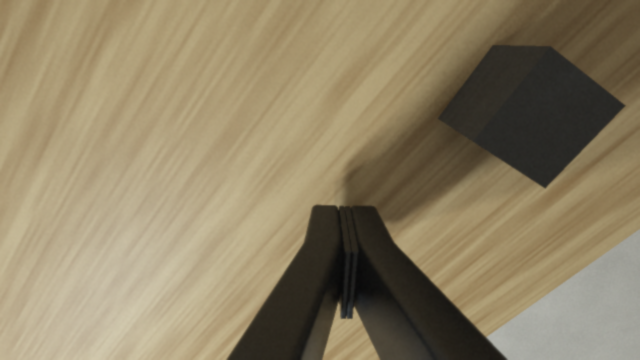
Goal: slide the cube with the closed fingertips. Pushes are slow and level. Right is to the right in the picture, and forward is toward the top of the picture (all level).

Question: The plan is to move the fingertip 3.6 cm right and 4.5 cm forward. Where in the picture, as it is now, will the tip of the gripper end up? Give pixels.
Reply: (469, 106)

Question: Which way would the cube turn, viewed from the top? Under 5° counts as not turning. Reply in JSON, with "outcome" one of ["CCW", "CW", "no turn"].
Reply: {"outcome": "CW"}

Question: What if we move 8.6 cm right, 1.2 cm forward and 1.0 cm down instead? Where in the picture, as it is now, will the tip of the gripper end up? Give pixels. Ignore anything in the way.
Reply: (578, 192)

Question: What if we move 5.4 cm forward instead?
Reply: (347, 73)
